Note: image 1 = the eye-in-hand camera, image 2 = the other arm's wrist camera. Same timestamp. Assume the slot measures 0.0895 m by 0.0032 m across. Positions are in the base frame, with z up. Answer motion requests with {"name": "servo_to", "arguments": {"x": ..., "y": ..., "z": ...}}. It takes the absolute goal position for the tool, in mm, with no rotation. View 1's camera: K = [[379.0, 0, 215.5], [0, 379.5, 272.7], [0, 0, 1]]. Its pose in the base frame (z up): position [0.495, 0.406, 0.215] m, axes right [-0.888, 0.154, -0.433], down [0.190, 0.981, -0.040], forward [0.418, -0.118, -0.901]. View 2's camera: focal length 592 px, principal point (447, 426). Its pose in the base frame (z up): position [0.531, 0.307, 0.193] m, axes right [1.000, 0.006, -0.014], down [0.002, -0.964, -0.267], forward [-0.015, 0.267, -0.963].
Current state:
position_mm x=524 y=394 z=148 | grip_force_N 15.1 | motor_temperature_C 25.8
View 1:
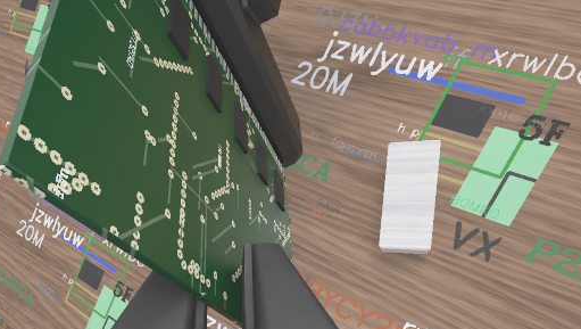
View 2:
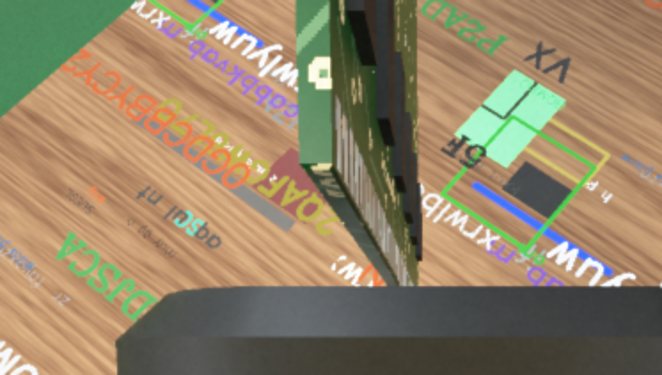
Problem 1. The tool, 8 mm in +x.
{"name": "servo_to", "arguments": {"x": 532, "y": 394, "z": 148}}
